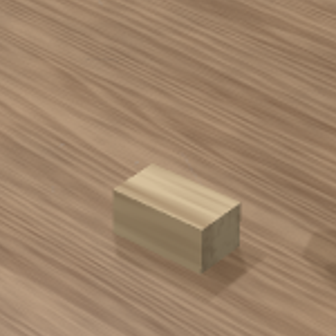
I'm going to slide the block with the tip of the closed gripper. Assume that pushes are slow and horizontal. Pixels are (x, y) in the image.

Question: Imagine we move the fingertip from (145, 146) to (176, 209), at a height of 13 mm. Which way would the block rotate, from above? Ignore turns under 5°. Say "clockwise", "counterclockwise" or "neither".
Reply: counterclockwise
